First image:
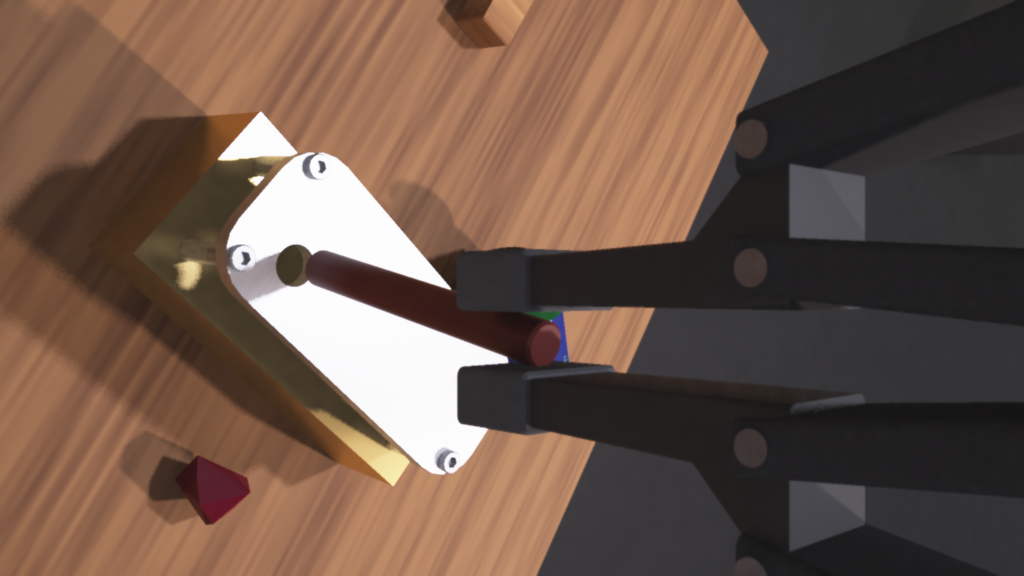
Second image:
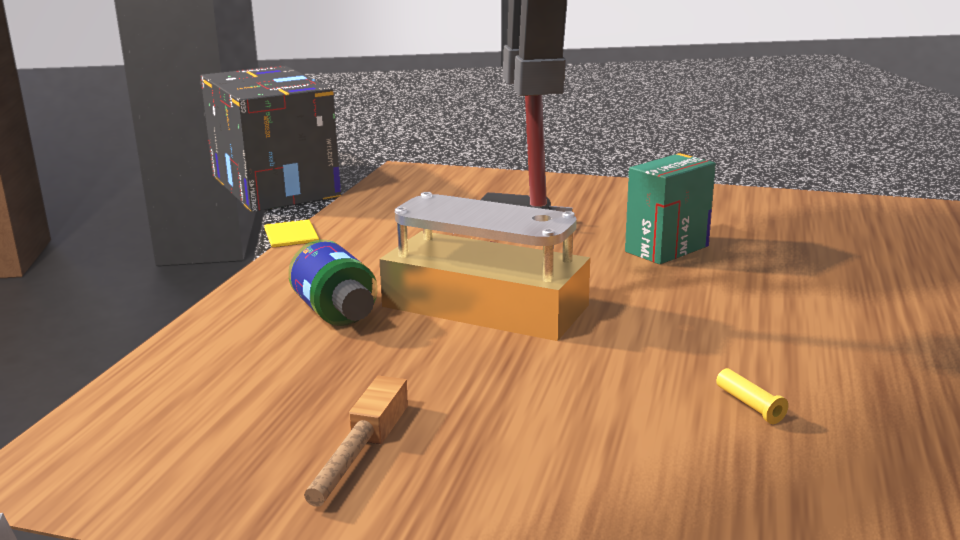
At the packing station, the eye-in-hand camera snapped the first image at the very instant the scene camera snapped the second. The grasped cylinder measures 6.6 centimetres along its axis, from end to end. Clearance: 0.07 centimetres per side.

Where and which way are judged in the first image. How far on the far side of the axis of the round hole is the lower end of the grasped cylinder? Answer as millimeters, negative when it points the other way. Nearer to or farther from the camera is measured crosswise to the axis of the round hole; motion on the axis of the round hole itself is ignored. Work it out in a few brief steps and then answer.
The first image: tip at (320, 267), round hole at (295, 265)
The second image: tip at (538, 204), round hole at (541, 218)
Let g be the gap along the axis, d the offset away from the first image's camera, and s the offset downward in the first image
s ≈ -0.3 mm
In the first image it looks 5.1 mm out along the axis: 0.52 g + 0.85 d = 5.1
In the second image it looks 6.3 mm out along the axis: 0.94 g - 0.07 d + 0.33 s = 6.3
Solving: g = 6.9 mm, d = 1.8 mm
=> 1.8

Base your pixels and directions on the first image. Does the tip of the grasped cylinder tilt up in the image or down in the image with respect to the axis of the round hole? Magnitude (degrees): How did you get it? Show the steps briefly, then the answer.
Tip at (320, 267)
50 mm back along its center line: (480, 323)
If it were straight, that would be at (479, 291)
The difference has a component of 31.1 px down in the image
At about 5.78 px/mm, that's 31.1 / 5.78 = 5.4 mm
Its back end leans asin(5.4 / 50) = 6° that way, so its tip points up in the image
=> 6 degrees up

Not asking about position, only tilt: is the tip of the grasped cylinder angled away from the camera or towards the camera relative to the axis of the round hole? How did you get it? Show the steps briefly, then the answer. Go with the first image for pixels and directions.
Tip at (320, 267)
50 mm back along its center line: (480, 323)
If it were straight, that would be at (479, 291)
The difference has a component of 7.1 px away from the camera
At about 4.26 px/mm, that's 7.1 / 4.26 = 1.7 mm
Its back end leans asin(1.7 / 50) = 2° that way, so its tip points towards the camera
=> towards
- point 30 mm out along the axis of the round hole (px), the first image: (378, 278)
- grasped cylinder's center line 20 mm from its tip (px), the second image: (536, 163)
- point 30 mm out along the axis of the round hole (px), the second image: (542, 157)
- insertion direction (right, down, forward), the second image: [0.01, 0.92, 0.39]
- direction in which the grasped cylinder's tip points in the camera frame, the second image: [0.06, 0.96, 0.29]
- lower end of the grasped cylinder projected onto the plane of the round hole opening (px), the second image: (538, 218)
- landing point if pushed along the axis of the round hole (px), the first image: (303, 265)
